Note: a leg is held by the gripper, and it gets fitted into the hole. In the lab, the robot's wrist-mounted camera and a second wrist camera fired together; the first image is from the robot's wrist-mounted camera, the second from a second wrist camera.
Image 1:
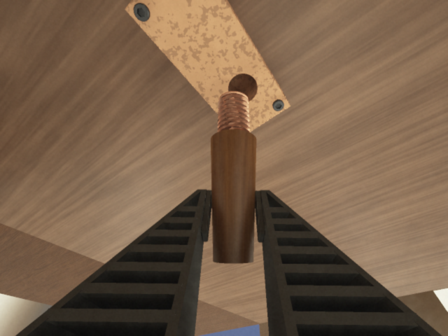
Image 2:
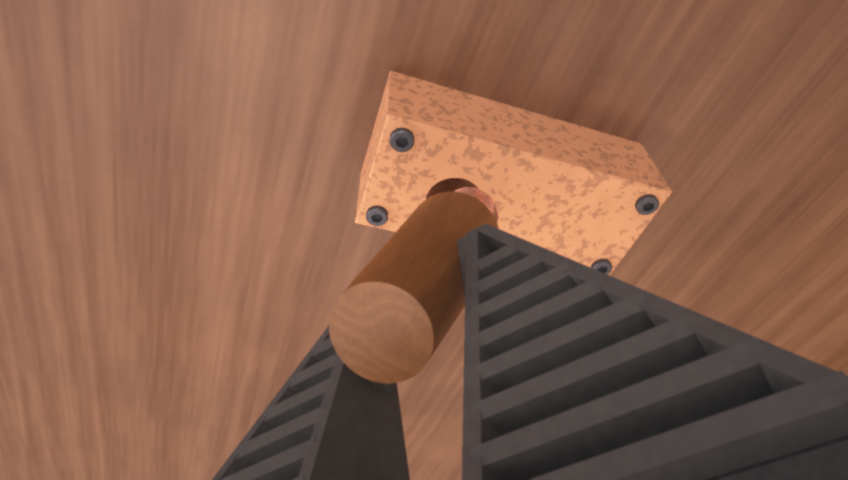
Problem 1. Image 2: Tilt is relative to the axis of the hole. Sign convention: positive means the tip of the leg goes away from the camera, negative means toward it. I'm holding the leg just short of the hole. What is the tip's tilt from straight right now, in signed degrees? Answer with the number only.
27

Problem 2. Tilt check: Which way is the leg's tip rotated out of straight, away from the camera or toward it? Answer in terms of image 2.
The tip is rotated 27° away from the camera.

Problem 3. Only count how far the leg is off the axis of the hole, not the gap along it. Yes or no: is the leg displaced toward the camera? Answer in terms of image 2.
Yes

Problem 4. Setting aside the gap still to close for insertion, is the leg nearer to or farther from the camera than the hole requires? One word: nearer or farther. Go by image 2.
nearer

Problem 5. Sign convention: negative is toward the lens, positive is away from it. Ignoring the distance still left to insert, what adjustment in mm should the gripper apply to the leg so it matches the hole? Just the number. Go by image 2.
3.7

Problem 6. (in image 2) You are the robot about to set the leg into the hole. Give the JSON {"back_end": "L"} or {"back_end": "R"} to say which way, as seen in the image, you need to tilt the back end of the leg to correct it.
{"back_end": "R"}

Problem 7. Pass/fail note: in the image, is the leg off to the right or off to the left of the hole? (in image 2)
Off to the right
